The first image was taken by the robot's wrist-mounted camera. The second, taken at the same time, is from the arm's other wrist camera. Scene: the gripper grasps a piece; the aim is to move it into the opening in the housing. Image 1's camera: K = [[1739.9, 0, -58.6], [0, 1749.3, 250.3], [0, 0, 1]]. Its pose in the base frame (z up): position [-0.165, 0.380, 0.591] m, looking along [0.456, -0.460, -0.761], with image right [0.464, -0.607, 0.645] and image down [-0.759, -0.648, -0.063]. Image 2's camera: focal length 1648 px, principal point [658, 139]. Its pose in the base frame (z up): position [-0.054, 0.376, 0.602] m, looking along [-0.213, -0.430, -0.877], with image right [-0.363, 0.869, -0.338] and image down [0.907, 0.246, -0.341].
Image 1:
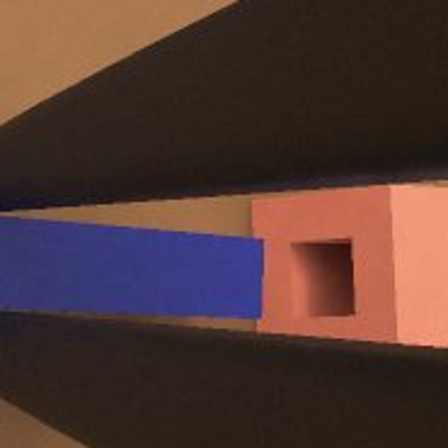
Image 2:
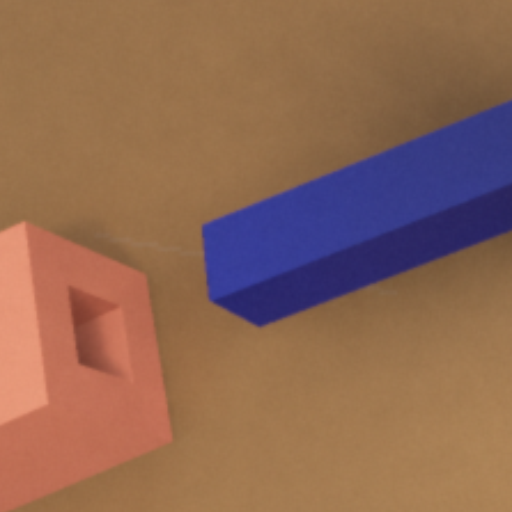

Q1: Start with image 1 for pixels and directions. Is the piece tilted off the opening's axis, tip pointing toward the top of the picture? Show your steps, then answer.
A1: Tip at [234, 278]
30 mm back along its center line: [45, 266]
If it were straight, that would be at [45, 279]
The difference has a component of 12.8 px toward the top of the picture
At about 9.69 px/mm, that's 12.8 / 9.69 = 1.3 mm
Its tail end leans asin(1.3 / 30) = 2° that way, so its tip points toward the bottom of the picture
Final answer: No
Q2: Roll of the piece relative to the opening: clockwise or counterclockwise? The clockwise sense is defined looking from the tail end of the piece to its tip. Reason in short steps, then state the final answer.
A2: Across its tip, its midline runs from [233, 314] to [236, 243]
Matched to the opening, that would run from [235, 314] to [234, 243]
So it's rolled about 4° clockwise
Final answer: Clockwise
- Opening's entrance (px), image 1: [322, 278]
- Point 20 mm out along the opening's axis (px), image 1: [212, 278]
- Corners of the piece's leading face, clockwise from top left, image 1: [209, 243], [263, 243], [261, 315], [206, 313]
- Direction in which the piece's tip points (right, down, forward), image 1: [0.76, 0.05, 0.64]
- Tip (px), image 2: [227, 278]
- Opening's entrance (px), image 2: [100, 334]
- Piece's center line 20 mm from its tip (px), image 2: [393, 212]
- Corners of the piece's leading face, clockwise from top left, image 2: [201, 231], [245, 257], [253, 323], [208, 300]
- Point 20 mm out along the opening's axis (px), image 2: [259, 263]
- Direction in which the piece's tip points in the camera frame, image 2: [-0.91, 0.36, 0.21]
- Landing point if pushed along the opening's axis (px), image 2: [100, 334]
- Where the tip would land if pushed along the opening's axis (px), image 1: [322, 278]
